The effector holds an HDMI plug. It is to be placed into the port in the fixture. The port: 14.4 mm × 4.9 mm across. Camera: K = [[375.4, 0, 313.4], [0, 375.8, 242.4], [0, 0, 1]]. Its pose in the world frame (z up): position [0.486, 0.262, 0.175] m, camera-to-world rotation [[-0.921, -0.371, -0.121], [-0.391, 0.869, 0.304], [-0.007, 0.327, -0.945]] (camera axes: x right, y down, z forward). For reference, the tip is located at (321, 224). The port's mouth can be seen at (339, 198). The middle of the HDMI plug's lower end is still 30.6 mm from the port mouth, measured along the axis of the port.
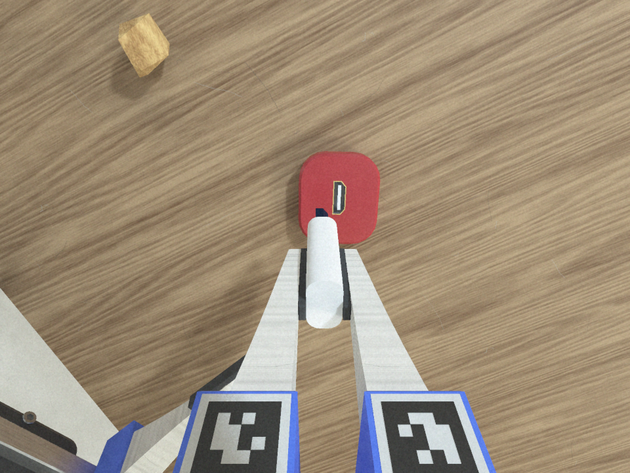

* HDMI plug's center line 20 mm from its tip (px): (322, 254)
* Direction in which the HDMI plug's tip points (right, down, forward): [0.00, -0.53, 0.85]
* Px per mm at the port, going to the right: 2.2
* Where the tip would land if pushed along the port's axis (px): (320, 205)
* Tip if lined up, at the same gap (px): (343, 215)

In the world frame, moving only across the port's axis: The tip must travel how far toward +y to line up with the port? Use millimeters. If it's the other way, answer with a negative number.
-6.5

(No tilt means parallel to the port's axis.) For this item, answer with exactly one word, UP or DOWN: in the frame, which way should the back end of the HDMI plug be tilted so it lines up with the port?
UP

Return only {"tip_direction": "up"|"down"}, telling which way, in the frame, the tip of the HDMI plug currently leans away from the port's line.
{"tip_direction": "up"}

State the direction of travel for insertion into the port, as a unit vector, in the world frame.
[0.00, 0.00, -1.00]

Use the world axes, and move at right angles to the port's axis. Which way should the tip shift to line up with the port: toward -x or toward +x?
-x

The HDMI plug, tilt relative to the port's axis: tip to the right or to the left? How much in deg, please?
0°

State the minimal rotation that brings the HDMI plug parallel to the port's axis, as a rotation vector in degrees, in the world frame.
[12, 5, 0]

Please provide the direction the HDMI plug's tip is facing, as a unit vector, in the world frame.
[0.09, -0.20, -0.97]
